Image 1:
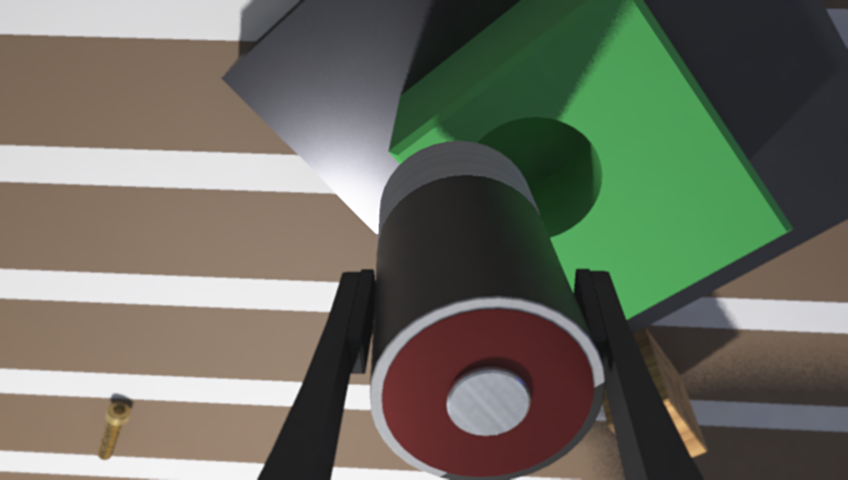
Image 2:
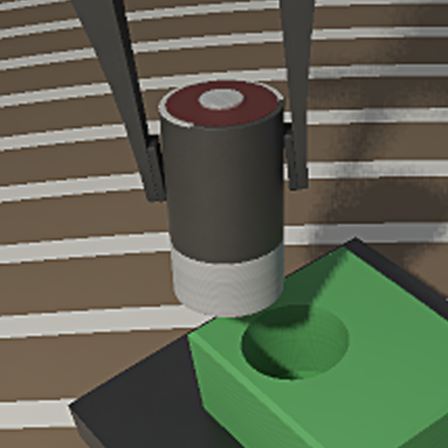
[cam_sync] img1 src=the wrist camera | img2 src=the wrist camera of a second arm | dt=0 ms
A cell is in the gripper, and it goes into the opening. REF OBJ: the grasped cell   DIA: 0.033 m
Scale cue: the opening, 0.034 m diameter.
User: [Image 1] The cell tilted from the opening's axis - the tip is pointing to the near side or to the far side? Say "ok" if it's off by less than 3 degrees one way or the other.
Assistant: far side
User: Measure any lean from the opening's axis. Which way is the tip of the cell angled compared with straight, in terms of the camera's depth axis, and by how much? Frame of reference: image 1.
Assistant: Away from the camera, 5°
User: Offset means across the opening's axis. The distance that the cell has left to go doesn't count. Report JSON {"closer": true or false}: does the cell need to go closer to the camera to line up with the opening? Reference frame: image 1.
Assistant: {"closer": false}
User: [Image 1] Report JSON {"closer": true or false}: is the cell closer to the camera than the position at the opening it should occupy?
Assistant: {"closer": true}
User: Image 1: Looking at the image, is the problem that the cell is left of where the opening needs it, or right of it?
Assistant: It's left of it.
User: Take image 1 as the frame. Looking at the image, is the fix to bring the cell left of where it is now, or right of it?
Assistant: The fix is to bring it right.
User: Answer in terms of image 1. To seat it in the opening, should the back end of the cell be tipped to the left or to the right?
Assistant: left
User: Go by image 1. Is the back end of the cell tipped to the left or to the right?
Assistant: right
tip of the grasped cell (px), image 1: (455, 212)
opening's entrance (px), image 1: (531, 182)
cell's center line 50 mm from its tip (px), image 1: (479, 351)
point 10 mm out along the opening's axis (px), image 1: (534, 202)
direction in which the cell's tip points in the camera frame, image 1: [-0.03, -0.46, 0.89]
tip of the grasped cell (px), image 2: (228, 285)
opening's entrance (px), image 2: (294, 340)
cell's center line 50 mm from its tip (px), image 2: (222, 137)
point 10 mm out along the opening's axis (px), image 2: (292, 317)
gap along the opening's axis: 21.3 mm
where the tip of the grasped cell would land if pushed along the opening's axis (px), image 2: (237, 335)
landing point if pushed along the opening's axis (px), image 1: (456, 167)
